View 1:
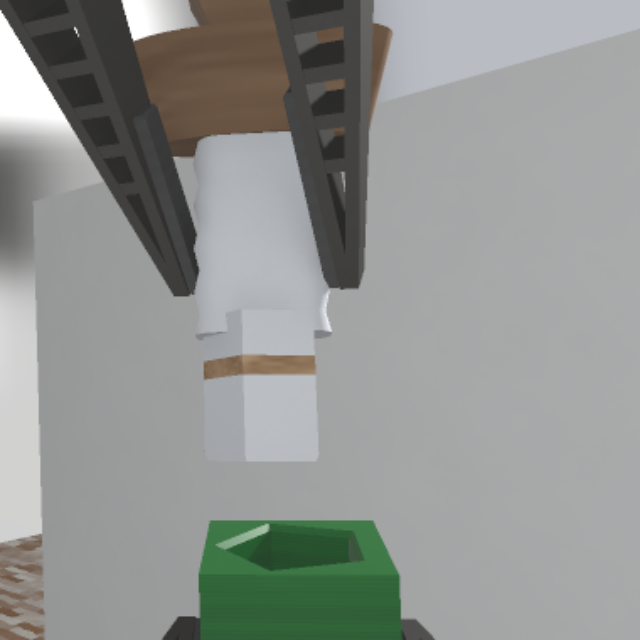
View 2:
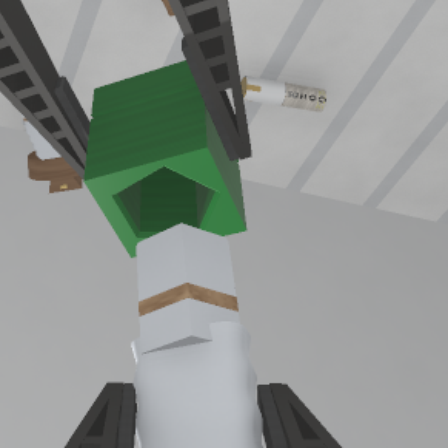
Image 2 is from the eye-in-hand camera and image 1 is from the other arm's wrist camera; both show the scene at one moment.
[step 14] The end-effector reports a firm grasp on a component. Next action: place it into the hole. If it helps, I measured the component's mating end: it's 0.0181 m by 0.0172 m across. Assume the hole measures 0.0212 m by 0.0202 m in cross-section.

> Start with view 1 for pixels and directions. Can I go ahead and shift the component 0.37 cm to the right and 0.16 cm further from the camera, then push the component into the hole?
Not yet. Swing the component's tail end 11 degrees nearer to the camera, pivoting on its tip. Then make that move, and guide it straight in.
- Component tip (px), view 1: (266, 460)
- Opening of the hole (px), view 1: (293, 544)
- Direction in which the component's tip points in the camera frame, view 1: [0.01, 0.98, -0.19]
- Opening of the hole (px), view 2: (166, 206)
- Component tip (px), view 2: (182, 247)
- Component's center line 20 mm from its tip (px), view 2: (191, 344)
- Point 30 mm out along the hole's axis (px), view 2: (167, 326)
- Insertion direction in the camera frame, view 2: [0.07, -0.60, 0.79]
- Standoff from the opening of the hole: 1.35 cm
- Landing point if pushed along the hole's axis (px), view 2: (180, 197)
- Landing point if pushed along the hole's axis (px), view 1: (269, 548)
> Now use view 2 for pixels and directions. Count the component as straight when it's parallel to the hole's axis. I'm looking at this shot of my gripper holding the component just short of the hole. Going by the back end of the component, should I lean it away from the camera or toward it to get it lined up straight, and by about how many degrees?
Toward the camera, 10°
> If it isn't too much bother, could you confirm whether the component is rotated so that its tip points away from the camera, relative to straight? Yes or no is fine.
No
